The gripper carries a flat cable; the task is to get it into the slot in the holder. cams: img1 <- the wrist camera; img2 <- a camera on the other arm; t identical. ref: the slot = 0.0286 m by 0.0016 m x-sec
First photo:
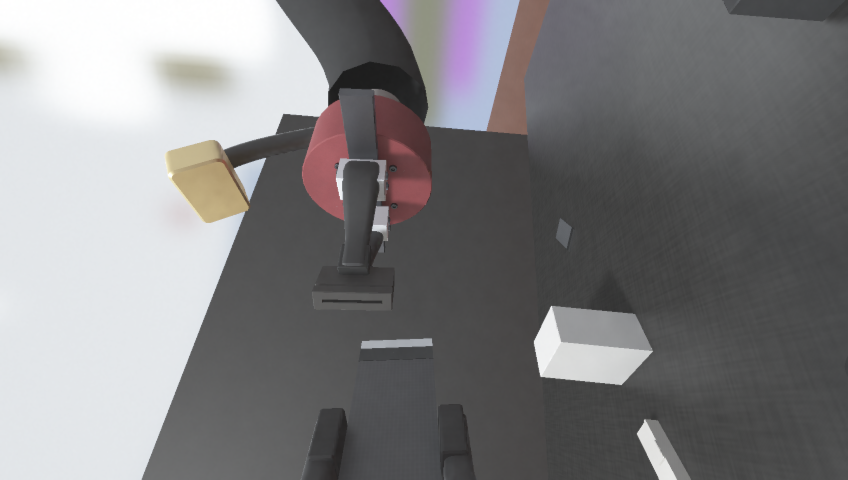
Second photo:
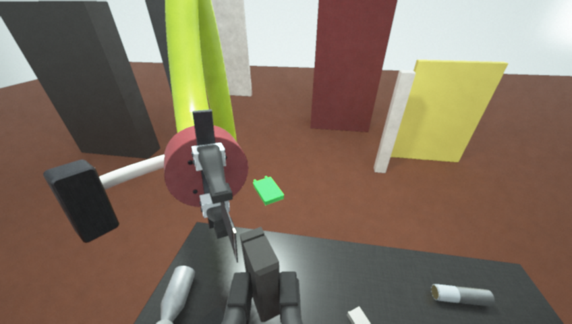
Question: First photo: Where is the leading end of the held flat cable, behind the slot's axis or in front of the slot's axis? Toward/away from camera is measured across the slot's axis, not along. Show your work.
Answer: The first photo: leading end at (397, 340), slot at (352, 301)
The second photo: leading end at (236, 248), slot at (253, 256)
Let g be the gap along the axis, d the offset away from the first photo's camera, and s the offset to the right in the first photo
s ≈ 21.9 mm
In the first photo it looks 11.3 mm out along the axis: 0.64 g + 0.76 d - 0.08 s = 11.3
In the second photo it looks -8.3 mm across the axis (right is positive): 1.0 d - 0.03 s = -8.3
Solving: g = 29.5 mm, d = -7.6 mm
Final answer: In front
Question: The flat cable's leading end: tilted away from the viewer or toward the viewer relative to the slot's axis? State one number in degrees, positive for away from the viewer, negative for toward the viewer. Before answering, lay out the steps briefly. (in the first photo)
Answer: Leading end at (397, 340)
30 mm back along its center line: (393, 409)
If it were straight, that would be at (392, 409)
The difference has a component of 0.4 px away from the viewer
At about 1.99 px/mm, that's 0.4 / 1.99 = 0.2 mm
Its back end leans asin(0.2 / 30) = 0° that way
Final answer: 0
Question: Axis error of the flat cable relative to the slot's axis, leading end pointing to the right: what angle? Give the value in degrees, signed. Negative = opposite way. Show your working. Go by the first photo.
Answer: Leading end at (397, 340)
30 mm back along its center line: (393, 409)
If it were straight, that would be at (392, 409)
The difference has a component of 0.7 px to the right
At about 3.06 px/mm, that's 0.7 / 3.06 = 0.2 mm
Its back end leans asin(0.2 / 30) = 0° that way
Final answer: 0
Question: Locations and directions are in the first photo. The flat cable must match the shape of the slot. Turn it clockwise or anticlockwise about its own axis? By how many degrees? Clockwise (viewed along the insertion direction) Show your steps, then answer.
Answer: Across its leading end, its midline runs from (362, 341) to (431, 339)
Matched to the slot, that would run from (362, 340) to (431, 341)
So it's rolled about 4° anticlockwise
Final answer: Clockwise, 4 degrees
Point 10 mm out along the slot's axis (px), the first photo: (349, 315)
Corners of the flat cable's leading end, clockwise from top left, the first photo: (362, 341), (431, 338), (431, 340), (362, 342)
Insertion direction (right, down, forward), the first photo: [-0.02, -0.48, 0.88]
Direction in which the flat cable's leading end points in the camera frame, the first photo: [-0.03, -0.49, 0.87]
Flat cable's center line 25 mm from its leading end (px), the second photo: (228, 224)
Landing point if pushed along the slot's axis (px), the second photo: (249, 285)
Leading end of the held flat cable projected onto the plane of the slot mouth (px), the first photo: (399, 295)
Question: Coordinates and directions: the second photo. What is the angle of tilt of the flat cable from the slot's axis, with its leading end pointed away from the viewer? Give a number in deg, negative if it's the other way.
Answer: 0
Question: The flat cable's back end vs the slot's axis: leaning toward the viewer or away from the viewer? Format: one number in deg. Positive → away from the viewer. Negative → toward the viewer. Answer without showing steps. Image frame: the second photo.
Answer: 0
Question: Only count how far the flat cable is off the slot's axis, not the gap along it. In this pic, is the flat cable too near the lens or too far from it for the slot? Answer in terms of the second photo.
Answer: Too far
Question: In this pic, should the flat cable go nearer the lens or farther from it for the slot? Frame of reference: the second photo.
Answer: Nearer
